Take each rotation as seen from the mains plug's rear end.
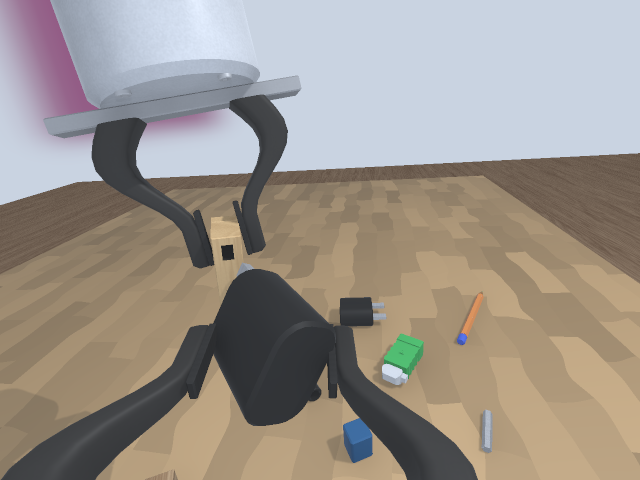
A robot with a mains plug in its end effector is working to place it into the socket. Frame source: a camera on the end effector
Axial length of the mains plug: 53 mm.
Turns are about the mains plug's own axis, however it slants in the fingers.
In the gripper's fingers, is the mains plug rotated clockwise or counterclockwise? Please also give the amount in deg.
Clockwise, 29°
